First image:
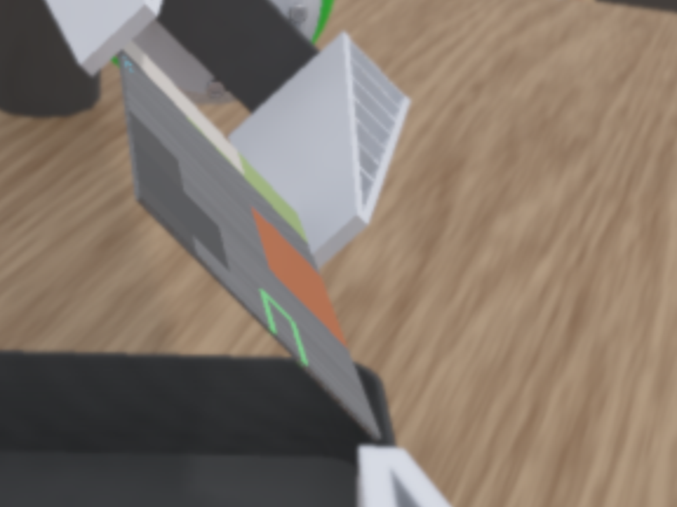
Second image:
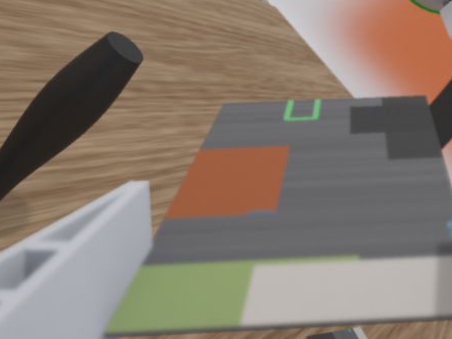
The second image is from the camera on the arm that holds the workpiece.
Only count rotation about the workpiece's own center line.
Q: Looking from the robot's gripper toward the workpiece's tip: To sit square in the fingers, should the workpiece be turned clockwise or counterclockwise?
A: clockwise

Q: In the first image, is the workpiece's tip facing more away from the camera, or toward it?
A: toward

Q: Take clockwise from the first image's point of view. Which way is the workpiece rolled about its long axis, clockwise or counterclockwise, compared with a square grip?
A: clockwise
